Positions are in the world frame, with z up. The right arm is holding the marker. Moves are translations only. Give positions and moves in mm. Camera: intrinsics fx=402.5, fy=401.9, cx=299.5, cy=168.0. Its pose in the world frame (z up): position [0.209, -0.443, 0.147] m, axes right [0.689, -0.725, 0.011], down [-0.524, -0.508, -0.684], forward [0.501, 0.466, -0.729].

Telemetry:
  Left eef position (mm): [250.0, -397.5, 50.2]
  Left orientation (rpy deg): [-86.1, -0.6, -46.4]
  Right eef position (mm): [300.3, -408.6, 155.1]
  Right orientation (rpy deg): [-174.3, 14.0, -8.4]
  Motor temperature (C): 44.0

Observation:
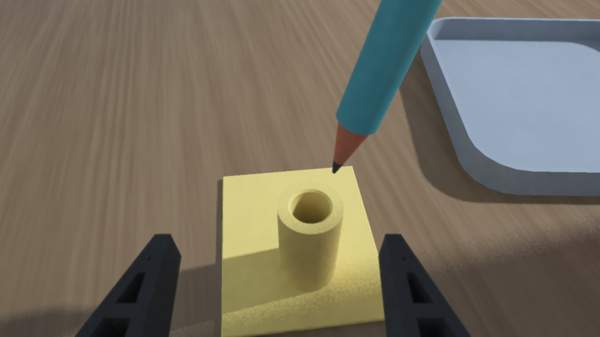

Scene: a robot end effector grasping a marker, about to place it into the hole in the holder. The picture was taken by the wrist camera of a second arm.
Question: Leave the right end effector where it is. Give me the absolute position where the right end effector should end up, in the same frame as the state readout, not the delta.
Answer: [300.3, -408.6, 155.1]
